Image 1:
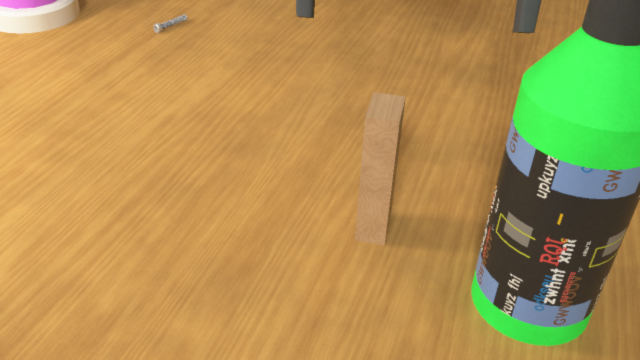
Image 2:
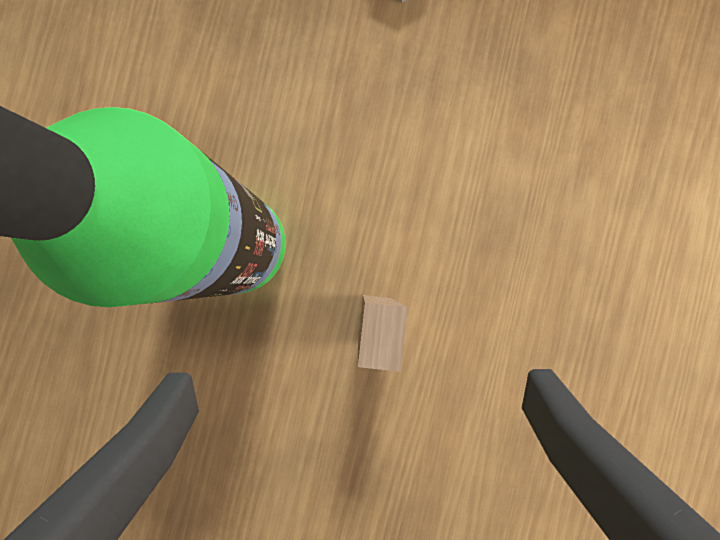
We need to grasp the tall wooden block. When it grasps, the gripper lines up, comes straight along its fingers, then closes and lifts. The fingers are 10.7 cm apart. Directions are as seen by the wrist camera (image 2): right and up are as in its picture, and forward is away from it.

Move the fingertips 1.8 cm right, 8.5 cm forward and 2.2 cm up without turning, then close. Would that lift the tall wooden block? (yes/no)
yes

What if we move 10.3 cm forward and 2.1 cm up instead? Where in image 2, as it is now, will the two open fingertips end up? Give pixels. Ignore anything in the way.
[267, 303] and [452, 302]

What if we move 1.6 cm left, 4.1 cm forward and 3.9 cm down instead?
[197, 456] and [448, 453]

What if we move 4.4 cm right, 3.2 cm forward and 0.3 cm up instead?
[336, 362] and [600, 359]

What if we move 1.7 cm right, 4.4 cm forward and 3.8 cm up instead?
[276, 274] and [523, 272]

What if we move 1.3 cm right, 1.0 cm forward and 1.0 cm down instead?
[244, 412] and [549, 409]

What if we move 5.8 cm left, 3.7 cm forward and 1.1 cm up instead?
[91, 341] and [348, 338]

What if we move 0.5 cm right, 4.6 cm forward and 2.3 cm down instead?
[249, 415] and [494, 412]
